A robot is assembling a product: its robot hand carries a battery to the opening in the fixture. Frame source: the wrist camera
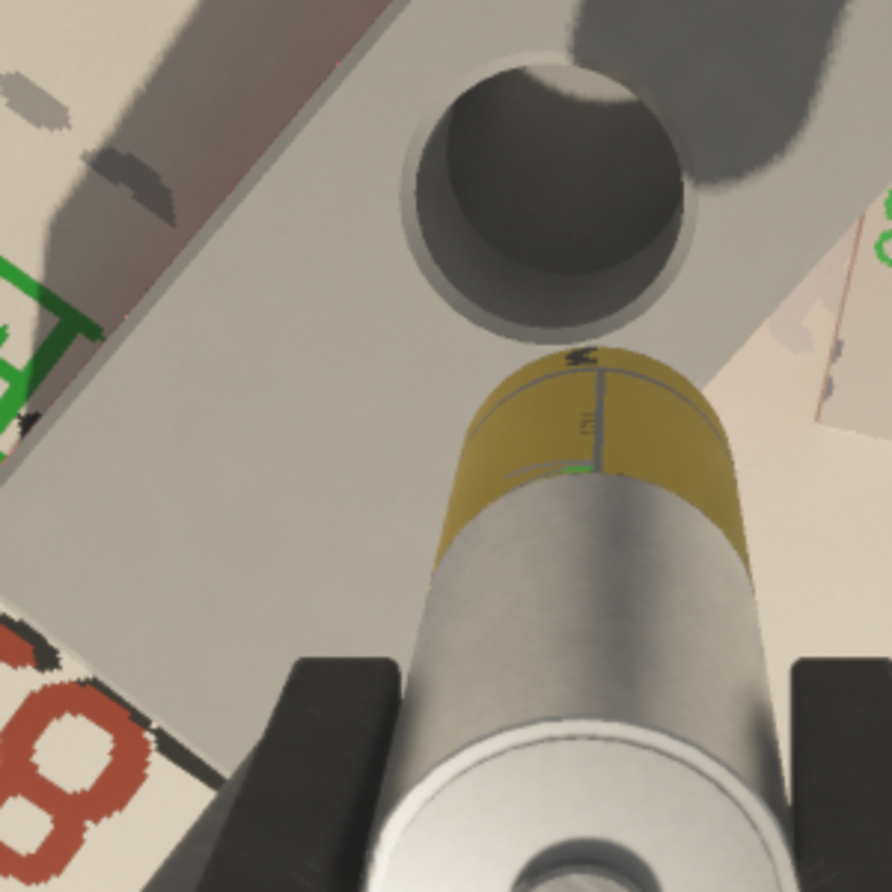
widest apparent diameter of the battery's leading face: 276 px
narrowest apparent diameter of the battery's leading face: 262 px
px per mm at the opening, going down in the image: 11.1
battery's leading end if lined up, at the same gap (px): (513, 282)

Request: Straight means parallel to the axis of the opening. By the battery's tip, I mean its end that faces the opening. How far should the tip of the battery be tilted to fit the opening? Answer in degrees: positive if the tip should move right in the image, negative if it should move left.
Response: +3°

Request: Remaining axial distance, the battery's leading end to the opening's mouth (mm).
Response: Can't tell exactly when looking along the axis: roughly 21 to 43 mm. A side view would help.
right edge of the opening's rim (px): (683, 200)

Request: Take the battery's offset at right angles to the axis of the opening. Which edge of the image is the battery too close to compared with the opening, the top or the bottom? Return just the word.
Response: bottom

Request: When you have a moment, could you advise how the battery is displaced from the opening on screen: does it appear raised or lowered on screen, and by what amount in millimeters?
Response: Lowered, 15.3 mm
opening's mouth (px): (548, 200)
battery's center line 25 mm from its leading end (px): (592, 592)
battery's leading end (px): (596, 478)
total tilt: 3°
